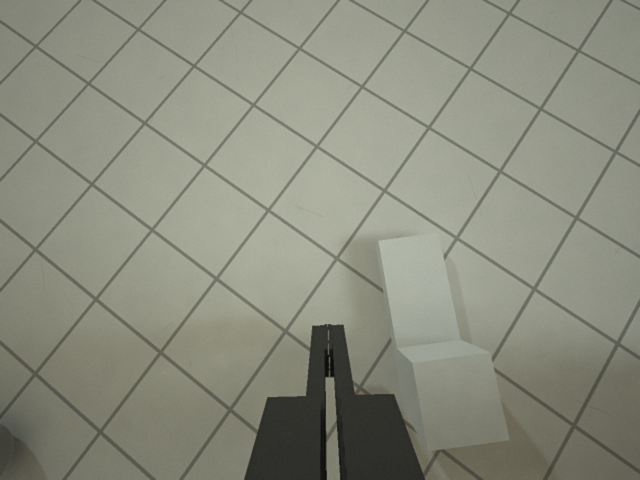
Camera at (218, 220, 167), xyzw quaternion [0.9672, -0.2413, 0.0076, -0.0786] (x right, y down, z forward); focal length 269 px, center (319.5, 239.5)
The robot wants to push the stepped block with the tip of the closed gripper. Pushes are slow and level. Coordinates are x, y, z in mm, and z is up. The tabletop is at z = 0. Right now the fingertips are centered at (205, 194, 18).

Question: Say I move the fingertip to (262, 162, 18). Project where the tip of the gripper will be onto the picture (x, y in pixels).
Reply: (453, 339)

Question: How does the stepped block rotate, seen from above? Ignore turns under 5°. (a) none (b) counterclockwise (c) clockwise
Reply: a

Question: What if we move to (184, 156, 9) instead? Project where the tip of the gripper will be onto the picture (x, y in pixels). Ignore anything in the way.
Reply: (327, 417)

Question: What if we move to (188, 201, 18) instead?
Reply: (293, 339)
